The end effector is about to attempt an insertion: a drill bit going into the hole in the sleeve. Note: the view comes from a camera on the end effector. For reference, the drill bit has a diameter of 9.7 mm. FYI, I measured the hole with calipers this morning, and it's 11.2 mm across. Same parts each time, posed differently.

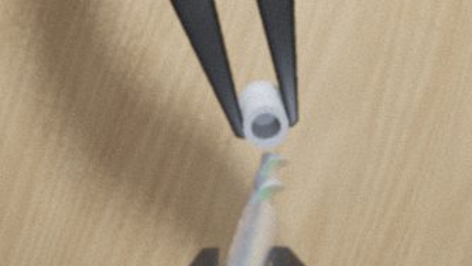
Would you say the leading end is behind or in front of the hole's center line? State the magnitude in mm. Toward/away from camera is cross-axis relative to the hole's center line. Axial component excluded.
behind, 5.3 mm
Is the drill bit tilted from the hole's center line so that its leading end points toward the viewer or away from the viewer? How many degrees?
away, 2 deg
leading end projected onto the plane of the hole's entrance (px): (271, 140)

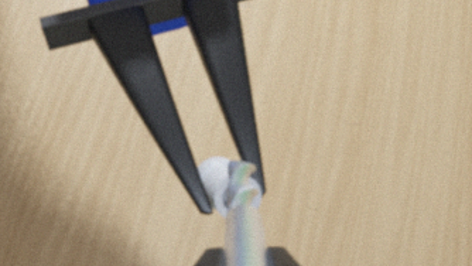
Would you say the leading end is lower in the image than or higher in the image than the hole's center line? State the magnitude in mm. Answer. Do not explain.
higher, 11.2 mm
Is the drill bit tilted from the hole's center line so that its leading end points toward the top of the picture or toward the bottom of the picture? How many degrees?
up, 8 deg
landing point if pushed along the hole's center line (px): (239, 166)

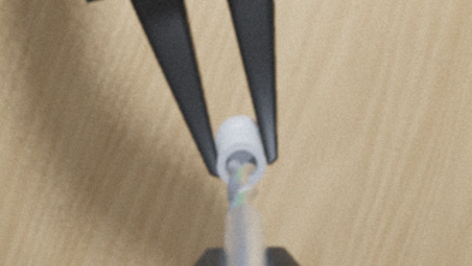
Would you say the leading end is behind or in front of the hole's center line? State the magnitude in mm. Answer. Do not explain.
0.0 mm
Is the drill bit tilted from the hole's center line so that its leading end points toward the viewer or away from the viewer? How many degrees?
0 deg
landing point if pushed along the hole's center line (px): (241, 165)

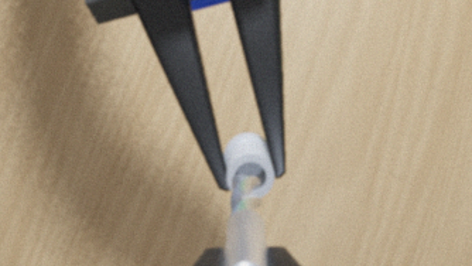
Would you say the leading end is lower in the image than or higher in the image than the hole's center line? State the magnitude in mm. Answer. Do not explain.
lower, 0.1 mm
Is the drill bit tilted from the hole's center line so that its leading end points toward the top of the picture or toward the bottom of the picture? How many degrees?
0 deg
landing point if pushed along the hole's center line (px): (245, 177)

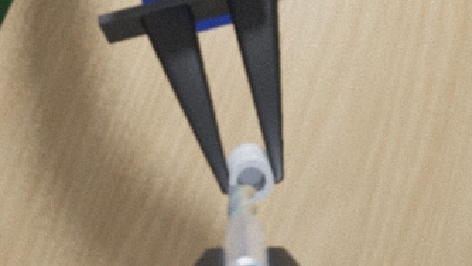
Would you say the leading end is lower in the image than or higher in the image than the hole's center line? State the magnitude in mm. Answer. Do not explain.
higher, 1.0 mm
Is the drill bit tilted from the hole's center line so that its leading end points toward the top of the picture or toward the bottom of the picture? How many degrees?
0 deg
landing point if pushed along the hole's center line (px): (241, 178)

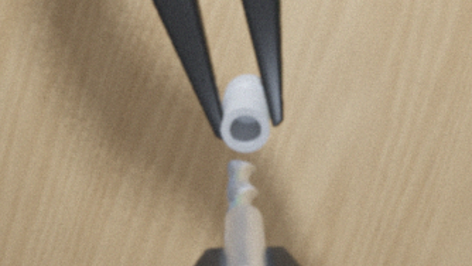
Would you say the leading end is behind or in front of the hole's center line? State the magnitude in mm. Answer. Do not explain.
behind, 10.9 mm
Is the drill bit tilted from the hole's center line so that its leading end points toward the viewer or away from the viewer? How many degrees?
away, 8 deg
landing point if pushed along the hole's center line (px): (242, 158)

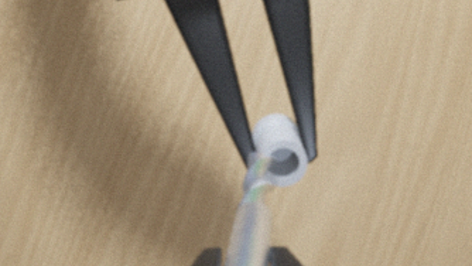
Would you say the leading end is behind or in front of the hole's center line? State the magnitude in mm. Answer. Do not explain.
in front, 3.5 mm
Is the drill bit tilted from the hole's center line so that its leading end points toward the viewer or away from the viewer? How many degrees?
toward, 1 deg
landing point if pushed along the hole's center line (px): (262, 158)

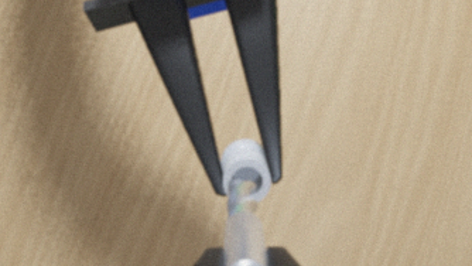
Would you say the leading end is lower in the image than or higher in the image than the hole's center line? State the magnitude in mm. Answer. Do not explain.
lower, 0.4 mm
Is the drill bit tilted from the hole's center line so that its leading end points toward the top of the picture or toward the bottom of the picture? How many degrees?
0 deg
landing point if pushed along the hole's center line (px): (241, 183)
